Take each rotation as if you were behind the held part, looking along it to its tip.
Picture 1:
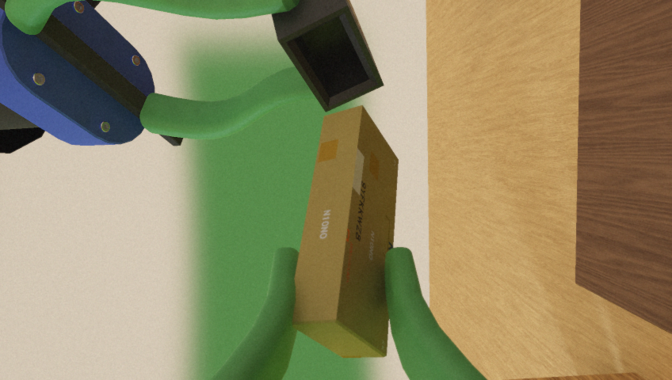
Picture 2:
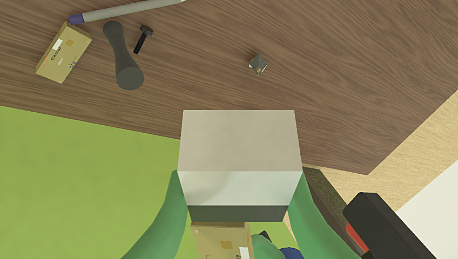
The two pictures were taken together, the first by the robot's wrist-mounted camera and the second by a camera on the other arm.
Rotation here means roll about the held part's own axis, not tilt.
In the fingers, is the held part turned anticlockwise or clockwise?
Anticlockwise
